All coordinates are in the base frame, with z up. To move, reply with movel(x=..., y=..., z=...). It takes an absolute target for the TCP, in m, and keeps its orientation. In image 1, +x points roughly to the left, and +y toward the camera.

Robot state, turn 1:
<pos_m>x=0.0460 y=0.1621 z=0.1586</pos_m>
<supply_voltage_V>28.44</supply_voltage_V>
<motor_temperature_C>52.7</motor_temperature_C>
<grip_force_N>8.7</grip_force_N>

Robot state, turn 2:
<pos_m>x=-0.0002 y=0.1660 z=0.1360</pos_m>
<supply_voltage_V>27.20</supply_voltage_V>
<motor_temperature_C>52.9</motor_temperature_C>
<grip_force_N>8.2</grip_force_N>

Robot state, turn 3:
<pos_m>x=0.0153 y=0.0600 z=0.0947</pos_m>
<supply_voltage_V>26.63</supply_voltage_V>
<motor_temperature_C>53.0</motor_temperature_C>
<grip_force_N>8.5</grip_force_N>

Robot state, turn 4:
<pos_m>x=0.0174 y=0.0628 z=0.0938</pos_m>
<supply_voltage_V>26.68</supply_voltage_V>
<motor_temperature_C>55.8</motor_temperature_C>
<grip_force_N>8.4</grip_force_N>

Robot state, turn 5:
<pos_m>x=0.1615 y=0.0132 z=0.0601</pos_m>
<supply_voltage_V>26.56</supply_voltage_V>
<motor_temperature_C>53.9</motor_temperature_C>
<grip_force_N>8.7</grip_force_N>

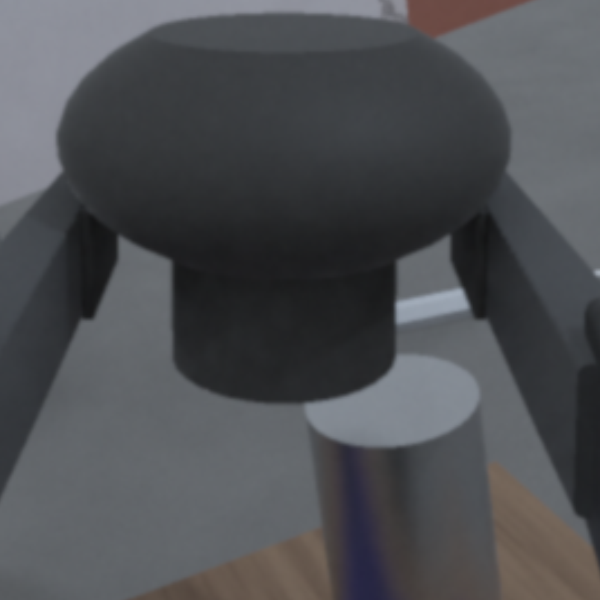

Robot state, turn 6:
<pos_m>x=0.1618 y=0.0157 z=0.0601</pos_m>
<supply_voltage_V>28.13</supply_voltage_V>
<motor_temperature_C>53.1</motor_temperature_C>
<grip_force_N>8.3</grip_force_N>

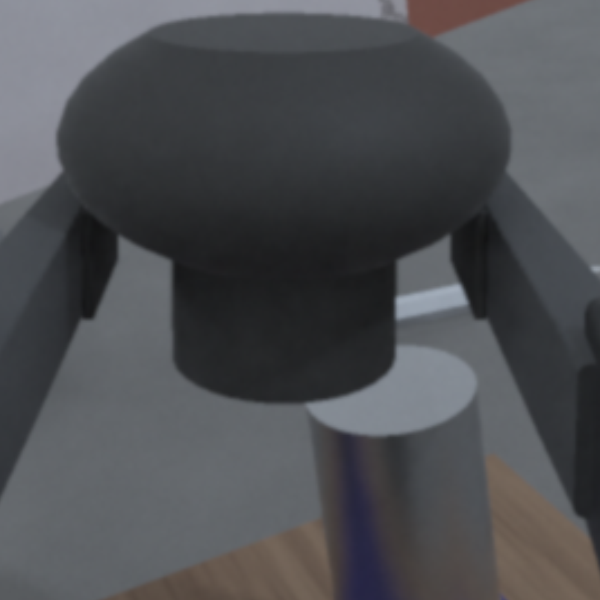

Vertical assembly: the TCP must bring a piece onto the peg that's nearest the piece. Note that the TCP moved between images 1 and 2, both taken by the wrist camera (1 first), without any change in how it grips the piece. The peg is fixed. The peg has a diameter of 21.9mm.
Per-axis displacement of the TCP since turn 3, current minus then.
x=0.1465 y=-0.0443 z=-0.0346
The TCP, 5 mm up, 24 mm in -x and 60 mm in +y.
movel(x=0.1378, y=0.0757, z=0.0651)
